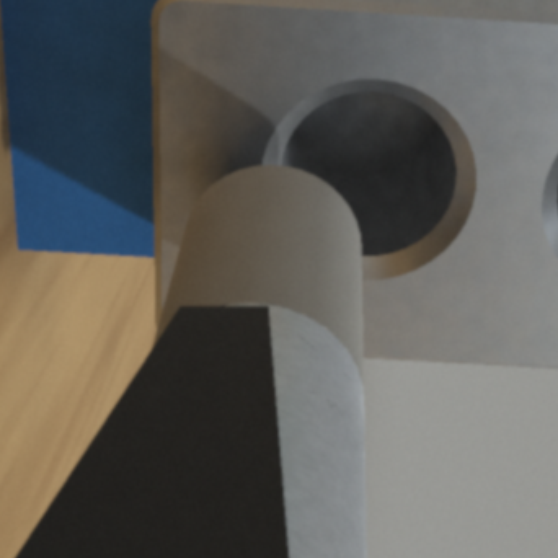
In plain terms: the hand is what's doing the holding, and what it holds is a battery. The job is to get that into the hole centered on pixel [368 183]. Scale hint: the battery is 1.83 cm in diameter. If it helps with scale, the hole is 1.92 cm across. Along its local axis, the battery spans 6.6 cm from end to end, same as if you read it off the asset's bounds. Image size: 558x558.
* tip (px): (273, 246)
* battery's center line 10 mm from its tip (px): (267, 290)
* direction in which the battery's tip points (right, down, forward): [0.00, -0.48, 0.88]
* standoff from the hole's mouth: 7.7 mm
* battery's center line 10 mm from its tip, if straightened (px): (267, 290)
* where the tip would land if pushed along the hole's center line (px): (276, 216)
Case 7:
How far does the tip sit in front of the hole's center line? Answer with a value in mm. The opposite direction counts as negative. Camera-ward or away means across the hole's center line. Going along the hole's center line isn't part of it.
-4.4
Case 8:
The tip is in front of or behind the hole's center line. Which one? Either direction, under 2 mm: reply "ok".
behind
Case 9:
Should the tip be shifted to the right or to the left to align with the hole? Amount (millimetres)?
right, 9.7 mm
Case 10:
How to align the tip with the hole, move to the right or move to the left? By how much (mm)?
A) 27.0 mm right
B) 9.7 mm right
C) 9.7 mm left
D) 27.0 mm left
B
